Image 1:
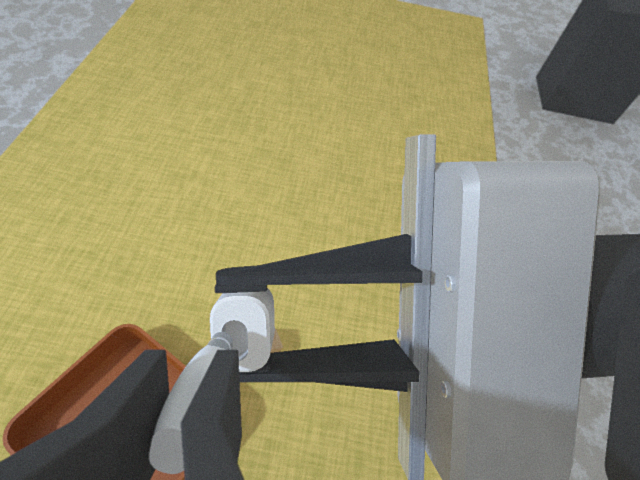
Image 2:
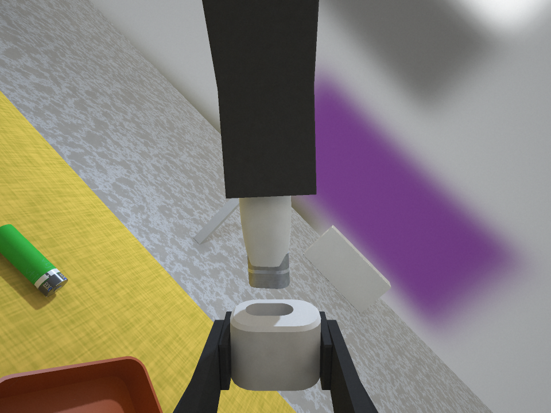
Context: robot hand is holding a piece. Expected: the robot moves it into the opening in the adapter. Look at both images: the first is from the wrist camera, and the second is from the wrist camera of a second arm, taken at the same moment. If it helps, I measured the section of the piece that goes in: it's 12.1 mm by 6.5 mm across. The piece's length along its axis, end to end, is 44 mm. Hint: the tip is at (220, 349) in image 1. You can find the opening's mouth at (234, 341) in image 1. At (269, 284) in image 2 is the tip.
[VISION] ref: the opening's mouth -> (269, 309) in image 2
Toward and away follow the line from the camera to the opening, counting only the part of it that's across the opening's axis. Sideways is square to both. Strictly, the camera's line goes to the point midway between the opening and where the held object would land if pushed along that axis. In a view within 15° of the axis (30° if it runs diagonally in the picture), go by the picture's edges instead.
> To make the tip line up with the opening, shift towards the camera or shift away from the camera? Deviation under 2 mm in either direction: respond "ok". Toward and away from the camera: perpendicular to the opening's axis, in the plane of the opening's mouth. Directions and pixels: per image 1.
ok

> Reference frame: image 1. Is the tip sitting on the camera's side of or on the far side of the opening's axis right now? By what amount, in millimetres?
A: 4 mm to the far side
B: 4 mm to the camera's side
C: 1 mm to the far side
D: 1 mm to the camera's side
C

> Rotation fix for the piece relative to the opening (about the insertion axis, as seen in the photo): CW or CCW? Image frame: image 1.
CCW

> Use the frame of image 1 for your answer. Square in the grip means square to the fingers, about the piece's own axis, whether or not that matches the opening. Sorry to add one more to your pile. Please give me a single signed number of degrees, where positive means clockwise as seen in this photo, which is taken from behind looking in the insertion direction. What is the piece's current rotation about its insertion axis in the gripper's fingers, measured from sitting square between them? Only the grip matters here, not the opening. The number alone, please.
14.3

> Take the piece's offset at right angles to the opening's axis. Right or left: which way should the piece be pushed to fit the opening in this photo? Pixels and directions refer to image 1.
It should be pushed to the right.

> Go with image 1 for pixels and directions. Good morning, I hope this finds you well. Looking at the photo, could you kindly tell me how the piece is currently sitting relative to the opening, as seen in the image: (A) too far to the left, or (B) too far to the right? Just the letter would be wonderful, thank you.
A

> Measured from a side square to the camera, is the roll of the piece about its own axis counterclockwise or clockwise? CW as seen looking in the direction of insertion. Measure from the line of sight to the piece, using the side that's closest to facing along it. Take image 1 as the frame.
Counterclockwise

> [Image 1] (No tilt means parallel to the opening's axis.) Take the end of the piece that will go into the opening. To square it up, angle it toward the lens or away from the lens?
Away from the lens

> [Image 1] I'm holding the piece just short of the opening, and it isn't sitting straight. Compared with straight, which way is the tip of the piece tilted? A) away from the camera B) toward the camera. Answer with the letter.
B
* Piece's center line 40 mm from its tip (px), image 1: (176, 439)
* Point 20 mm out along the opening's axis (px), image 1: (221, 371)
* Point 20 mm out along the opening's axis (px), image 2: (269, 240)
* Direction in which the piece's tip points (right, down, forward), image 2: [0.05, 0.99, 0.13]
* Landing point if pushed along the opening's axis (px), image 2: (269, 304)
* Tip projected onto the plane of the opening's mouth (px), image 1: (224, 341)
